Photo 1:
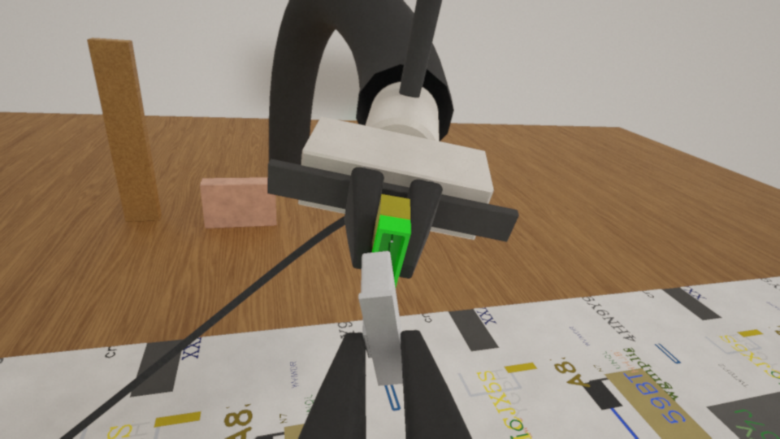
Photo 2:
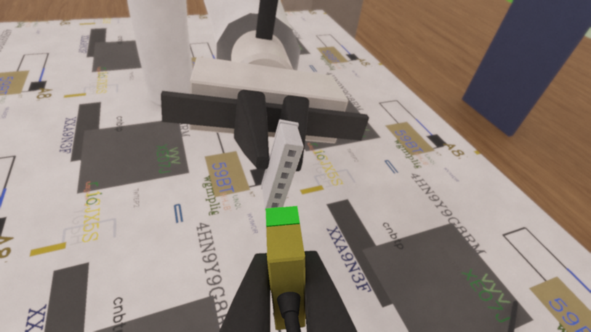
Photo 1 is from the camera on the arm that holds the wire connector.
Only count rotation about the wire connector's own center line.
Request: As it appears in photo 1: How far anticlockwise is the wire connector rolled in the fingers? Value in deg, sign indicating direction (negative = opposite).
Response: 5
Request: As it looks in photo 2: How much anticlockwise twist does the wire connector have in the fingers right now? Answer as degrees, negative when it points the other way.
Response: -5
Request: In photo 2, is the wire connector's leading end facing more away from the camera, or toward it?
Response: toward
